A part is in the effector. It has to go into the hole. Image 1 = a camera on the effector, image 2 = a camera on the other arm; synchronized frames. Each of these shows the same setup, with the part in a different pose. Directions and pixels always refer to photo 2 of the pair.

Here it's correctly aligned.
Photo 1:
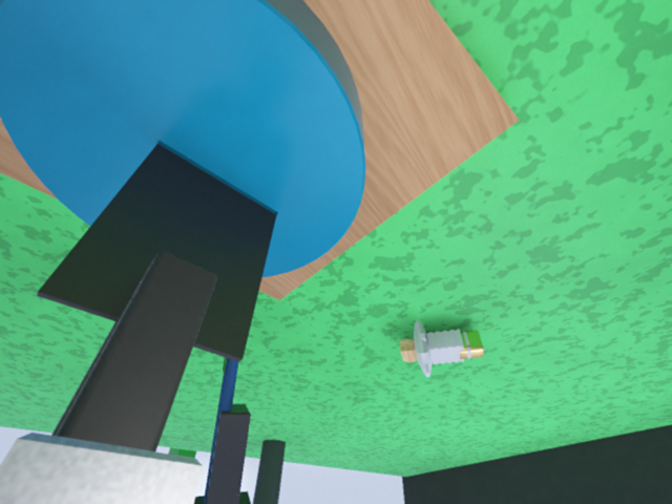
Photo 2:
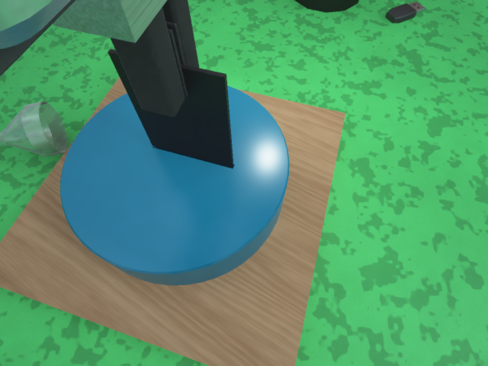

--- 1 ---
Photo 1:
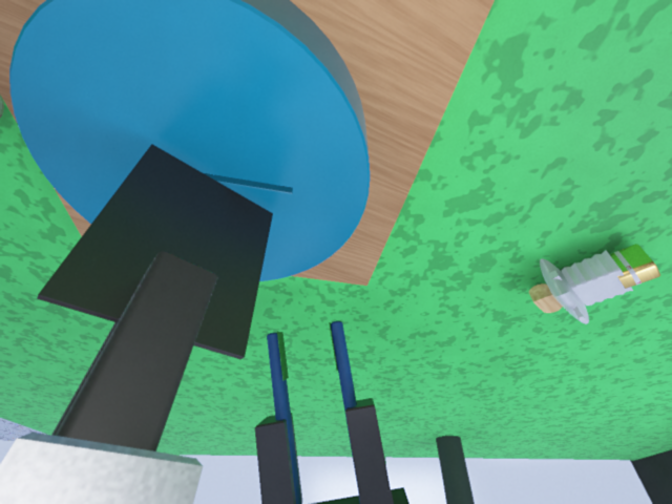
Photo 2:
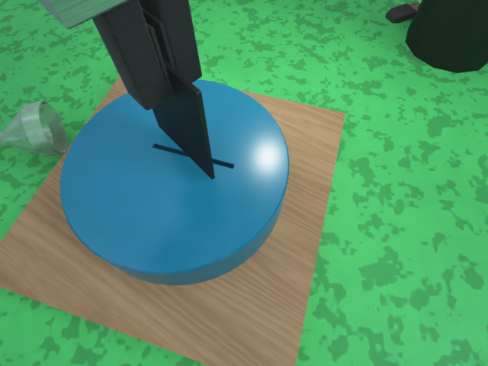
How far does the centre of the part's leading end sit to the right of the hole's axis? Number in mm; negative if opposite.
-3
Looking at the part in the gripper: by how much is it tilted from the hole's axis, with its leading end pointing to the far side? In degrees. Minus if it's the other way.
1
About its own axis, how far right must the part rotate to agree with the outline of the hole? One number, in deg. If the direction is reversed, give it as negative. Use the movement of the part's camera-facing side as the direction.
30

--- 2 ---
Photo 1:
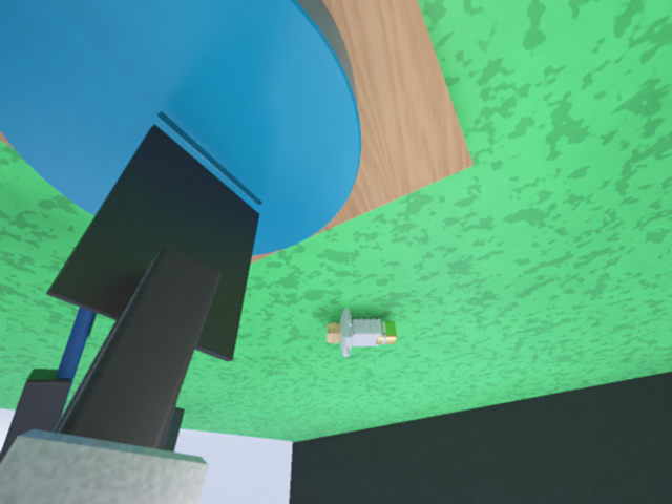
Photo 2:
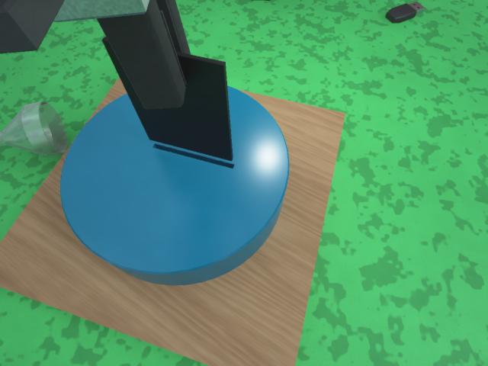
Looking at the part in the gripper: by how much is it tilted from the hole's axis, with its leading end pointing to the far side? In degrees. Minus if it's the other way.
0
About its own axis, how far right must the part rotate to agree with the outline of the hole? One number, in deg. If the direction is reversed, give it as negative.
0

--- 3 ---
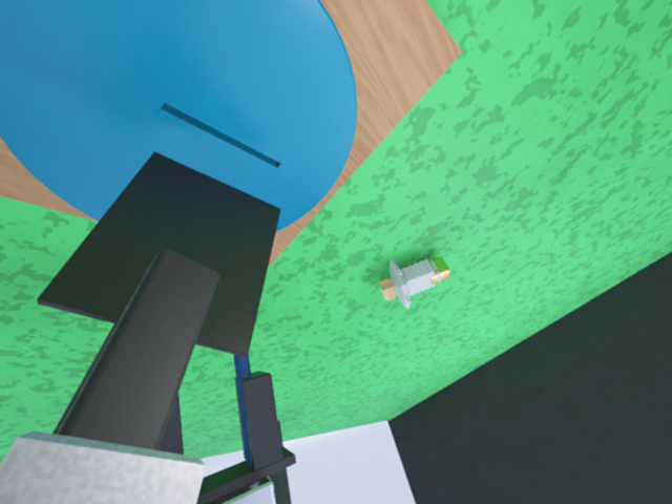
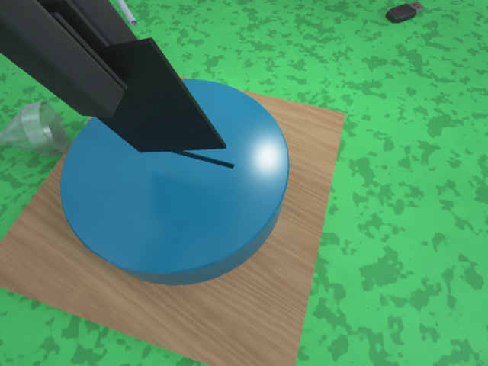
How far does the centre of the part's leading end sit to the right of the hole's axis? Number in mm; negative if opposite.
-4
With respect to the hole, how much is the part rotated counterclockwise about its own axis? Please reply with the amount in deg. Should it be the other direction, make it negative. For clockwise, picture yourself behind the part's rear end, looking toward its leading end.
9

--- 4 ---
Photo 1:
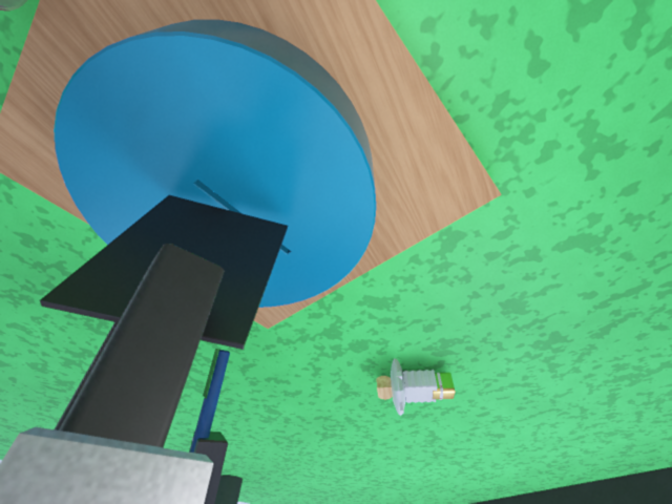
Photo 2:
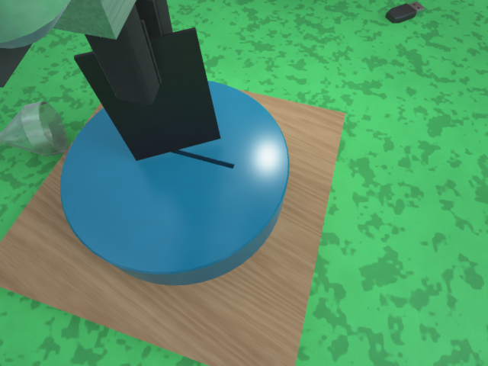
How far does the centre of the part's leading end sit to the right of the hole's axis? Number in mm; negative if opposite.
-6
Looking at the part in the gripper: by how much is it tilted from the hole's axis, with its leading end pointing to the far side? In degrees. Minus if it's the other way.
-8
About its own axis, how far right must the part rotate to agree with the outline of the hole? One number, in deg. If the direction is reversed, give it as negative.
-33
